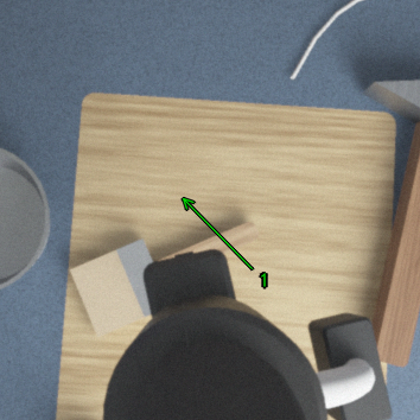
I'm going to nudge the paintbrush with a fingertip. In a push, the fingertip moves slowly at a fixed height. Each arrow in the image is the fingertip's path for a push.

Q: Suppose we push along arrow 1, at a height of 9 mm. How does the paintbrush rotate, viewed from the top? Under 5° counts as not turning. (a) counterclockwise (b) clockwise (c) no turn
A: a
